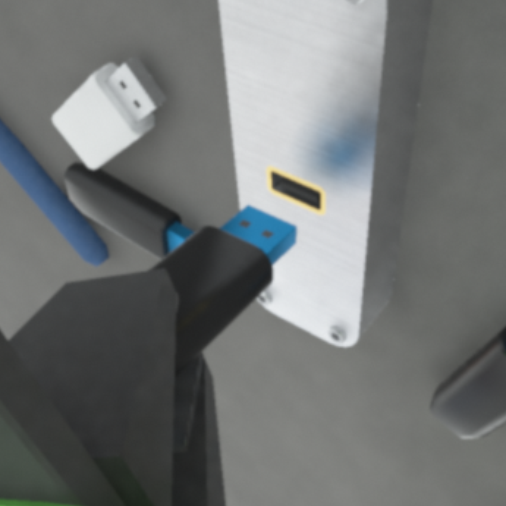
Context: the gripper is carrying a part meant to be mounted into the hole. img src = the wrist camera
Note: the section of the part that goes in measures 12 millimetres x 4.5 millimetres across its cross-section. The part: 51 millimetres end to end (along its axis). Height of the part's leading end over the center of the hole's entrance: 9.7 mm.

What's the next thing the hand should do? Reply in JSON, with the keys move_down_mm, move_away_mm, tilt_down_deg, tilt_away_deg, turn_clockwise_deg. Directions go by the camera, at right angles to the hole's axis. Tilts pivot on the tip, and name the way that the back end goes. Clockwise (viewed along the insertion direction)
{"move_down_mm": -1.5, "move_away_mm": -0.6, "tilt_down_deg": 2, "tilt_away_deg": 6, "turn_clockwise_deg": 0}

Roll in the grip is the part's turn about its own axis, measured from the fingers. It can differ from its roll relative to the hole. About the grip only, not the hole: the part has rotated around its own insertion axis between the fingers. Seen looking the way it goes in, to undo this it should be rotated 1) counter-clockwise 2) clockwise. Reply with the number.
1

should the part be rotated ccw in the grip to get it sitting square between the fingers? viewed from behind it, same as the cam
yes

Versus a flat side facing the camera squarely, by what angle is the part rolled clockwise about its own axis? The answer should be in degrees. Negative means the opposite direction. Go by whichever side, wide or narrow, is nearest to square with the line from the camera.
-35
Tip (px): (272,223)
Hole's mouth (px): (295,190)
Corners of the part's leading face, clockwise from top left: (248,203), (297,225), (296,243), (248,221)
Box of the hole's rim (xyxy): [270, 169, 321, 211]
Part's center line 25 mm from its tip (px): (194,292)
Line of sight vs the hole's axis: 51°
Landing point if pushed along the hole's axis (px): (299,197)
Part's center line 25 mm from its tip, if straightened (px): (193,301)
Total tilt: 6°
